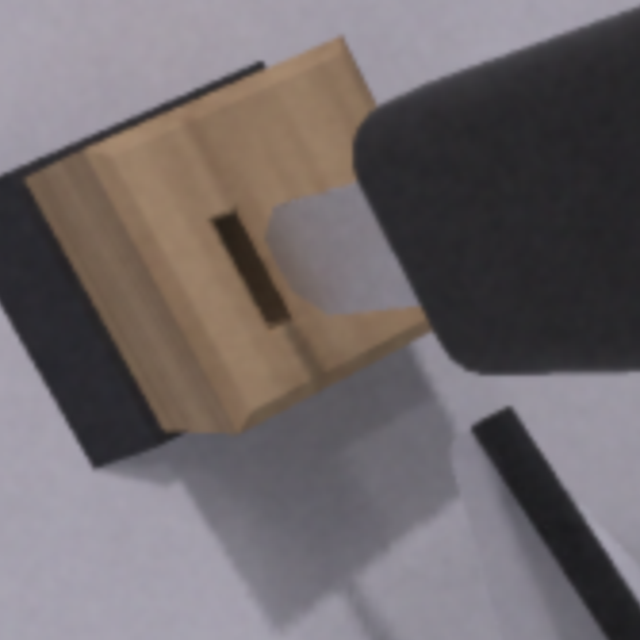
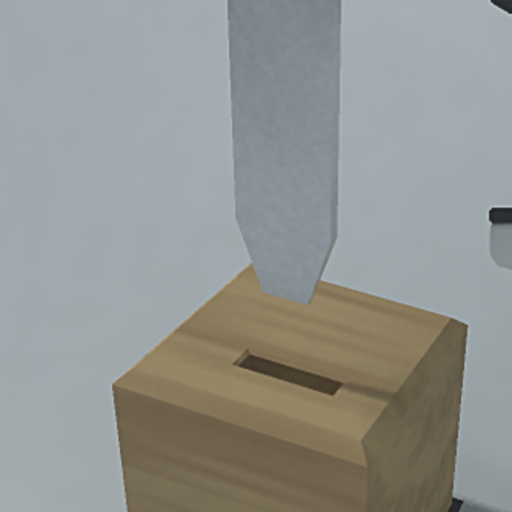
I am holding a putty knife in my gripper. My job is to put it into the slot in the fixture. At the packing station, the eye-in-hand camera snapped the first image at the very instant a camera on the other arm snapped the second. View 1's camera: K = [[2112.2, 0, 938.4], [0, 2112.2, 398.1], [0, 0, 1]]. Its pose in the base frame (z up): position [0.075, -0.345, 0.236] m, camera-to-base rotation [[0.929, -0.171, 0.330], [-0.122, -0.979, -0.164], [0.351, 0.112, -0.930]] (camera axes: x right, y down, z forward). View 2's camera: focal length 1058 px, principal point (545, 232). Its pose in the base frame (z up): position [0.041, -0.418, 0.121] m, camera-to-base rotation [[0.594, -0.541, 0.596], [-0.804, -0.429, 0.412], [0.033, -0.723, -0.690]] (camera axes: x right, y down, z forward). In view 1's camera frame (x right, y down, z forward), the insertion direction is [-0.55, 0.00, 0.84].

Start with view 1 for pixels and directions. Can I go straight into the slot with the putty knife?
Yes. It's lined up and straight, so guide it straight in.

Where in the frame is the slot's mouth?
(254, 270)

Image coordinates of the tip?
(281, 263)

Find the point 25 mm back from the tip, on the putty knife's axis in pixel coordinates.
(373, 246)

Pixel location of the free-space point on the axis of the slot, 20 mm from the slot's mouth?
(320, 258)

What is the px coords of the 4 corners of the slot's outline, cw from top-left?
(213, 221), (236, 210), (294, 319), (271, 330)

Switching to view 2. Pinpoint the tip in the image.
(286, 297)

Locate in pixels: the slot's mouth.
(290, 371)

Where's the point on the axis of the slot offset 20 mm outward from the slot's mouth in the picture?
(288, 203)

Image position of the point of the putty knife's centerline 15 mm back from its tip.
(285, 162)

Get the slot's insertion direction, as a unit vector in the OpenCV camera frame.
[-0.11, 0.86, 0.50]

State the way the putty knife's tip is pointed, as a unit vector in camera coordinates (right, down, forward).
[-0.11, 0.86, 0.50]

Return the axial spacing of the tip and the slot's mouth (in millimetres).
9.4 mm

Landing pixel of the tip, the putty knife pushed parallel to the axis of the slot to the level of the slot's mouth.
(288, 371)

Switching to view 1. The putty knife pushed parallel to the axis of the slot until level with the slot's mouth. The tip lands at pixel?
(251, 269)
